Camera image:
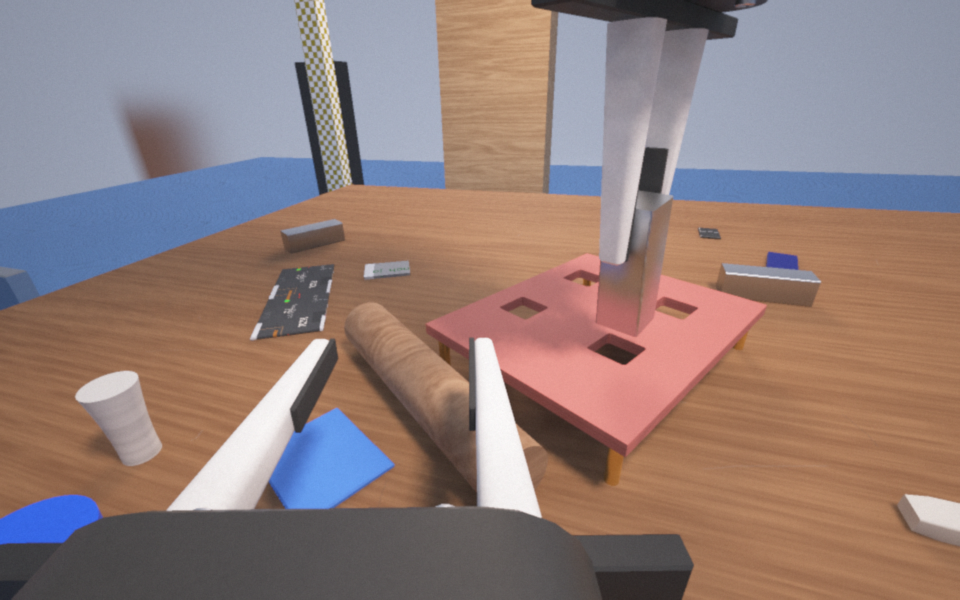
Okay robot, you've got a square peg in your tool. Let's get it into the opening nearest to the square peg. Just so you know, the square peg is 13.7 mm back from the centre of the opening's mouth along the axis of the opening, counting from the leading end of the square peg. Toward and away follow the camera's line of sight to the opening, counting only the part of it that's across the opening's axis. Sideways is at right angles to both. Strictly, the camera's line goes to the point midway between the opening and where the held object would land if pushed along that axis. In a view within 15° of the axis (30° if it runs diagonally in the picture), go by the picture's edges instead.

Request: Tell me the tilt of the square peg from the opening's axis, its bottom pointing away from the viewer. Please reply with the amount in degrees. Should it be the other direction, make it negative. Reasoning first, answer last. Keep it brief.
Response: Bottom at x=624, y=319
30 mm back along its center line: x=633, y=248
If it were straight, that would be at x=636, y=245
The difference has a component of 2.9 px toward the viewer
At about 0.94 px/mm, that's 2.9 / 0.94 = 3.1 mm
Its back end leans asin(3.1 / 30) = 6° that way, so its bottom points away from the viewer
Answer: 6
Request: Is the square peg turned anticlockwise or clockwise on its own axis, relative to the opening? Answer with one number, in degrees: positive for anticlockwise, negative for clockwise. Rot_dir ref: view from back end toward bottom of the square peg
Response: 5
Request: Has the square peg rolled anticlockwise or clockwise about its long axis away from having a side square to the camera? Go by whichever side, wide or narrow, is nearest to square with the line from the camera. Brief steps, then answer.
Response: Across its bottom, its midline runs from x=604, y=312 to x=646, y=327
Square to the camera, that would run from x=602, y=317 to x=647, y=322
So it's rolled about 22° clockwise
Answer: clockwise
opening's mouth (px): x=616, y=348
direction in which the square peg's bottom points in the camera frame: [0.09, 0.85, 0.52]
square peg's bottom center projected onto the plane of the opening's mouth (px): x=620, y=349
